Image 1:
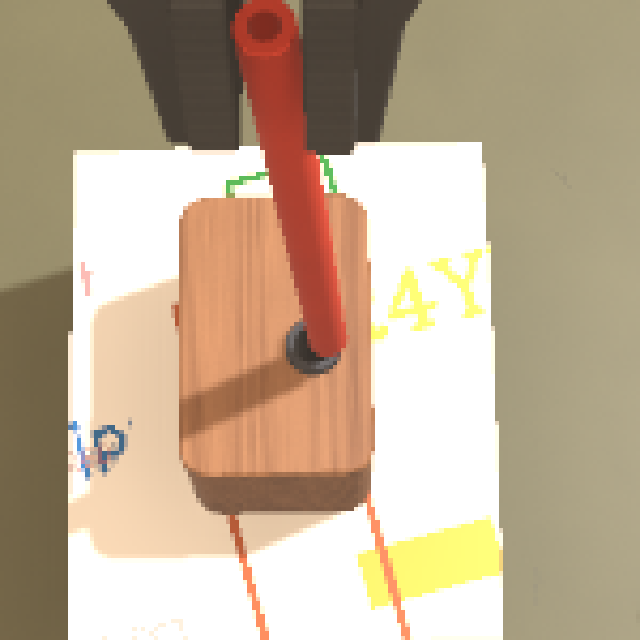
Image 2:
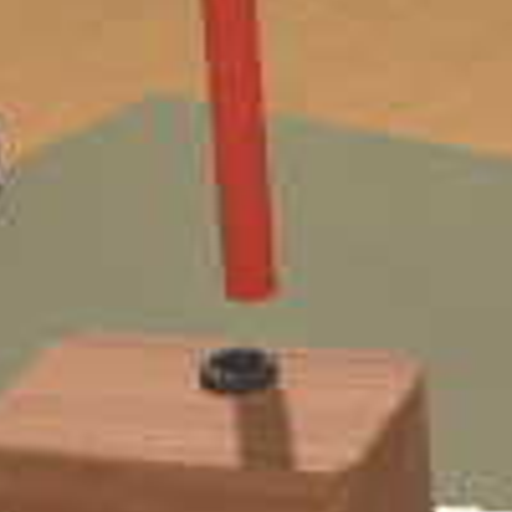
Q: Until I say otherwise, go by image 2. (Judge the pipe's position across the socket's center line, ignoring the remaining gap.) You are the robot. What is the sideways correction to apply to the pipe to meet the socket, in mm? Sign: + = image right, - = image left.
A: -2.6 mm
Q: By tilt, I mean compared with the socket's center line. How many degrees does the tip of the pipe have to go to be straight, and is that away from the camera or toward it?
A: 3.3°, toward the camera
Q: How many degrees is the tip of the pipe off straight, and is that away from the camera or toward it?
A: 3.3°, away from the camera
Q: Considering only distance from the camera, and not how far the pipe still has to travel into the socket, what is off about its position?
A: It is too far from the camera
